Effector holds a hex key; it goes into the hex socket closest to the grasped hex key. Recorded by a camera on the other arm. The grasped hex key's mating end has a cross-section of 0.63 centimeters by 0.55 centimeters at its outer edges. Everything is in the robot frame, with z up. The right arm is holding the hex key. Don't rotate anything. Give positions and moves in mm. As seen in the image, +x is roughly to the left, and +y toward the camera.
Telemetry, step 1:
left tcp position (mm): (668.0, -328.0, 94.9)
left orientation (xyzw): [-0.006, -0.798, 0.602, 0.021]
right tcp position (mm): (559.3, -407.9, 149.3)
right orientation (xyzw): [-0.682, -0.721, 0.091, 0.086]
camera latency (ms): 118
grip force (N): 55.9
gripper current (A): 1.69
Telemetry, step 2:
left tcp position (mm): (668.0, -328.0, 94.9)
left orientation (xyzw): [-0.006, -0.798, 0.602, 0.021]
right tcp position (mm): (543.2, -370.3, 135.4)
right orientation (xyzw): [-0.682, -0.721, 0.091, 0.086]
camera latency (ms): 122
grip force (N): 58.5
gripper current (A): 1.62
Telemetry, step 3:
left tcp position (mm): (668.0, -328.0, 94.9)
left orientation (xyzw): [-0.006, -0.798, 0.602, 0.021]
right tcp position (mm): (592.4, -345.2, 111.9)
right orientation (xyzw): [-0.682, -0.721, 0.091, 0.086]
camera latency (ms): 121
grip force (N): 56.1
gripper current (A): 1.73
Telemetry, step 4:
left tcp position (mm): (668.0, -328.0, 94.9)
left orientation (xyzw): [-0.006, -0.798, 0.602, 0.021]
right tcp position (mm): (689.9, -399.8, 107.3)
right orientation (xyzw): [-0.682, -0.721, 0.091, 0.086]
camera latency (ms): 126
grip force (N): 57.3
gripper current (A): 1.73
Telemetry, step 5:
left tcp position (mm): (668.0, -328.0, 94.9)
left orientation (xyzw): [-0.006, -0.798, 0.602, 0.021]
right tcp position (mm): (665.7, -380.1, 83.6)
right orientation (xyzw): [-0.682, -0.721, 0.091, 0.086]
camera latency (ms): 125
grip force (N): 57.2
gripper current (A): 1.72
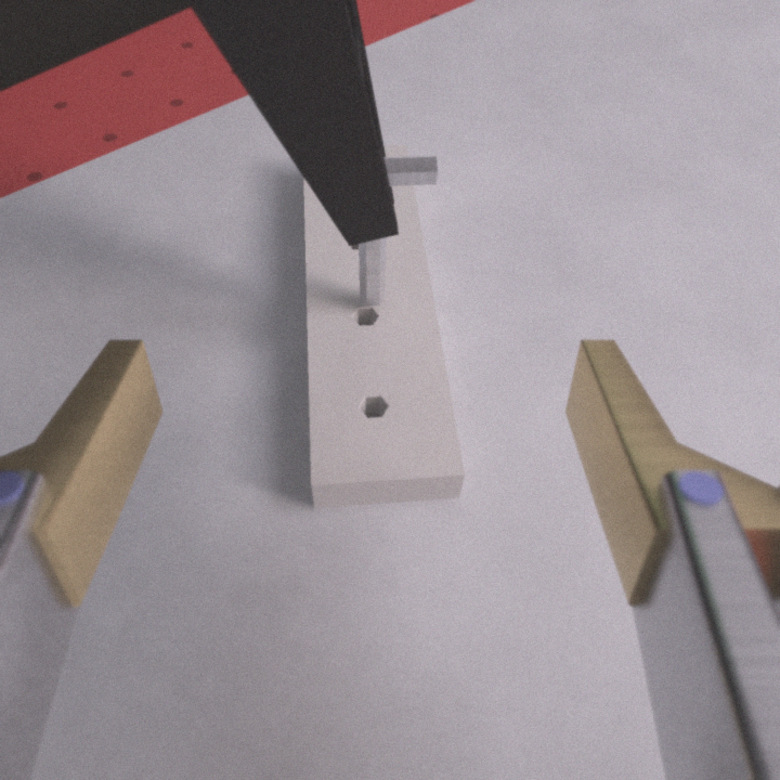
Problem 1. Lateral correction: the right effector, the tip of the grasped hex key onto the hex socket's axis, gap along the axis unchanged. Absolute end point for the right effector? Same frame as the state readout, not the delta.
(667.5, -376.1, 83.6)
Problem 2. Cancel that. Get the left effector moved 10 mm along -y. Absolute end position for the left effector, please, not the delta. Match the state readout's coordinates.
(668.0, -338.0, 94.9)
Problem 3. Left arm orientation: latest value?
[-0.006, -0.798, 0.602, 0.021]
